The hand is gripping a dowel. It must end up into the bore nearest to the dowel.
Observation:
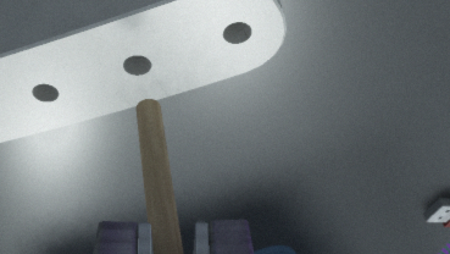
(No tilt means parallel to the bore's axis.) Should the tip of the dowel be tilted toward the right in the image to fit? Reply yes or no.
yes
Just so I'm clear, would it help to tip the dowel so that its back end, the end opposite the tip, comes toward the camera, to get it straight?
No
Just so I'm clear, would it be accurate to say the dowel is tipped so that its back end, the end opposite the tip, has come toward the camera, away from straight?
Yes
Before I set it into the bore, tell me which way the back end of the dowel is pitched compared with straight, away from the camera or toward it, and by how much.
Toward the camera by 8°
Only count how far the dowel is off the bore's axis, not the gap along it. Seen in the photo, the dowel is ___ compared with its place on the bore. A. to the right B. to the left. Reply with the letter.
A
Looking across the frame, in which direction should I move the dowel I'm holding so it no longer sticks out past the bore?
To the left.
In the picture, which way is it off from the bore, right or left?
right
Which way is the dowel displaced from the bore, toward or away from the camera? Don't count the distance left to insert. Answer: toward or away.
toward
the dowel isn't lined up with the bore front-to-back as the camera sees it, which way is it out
forward, toward the camera
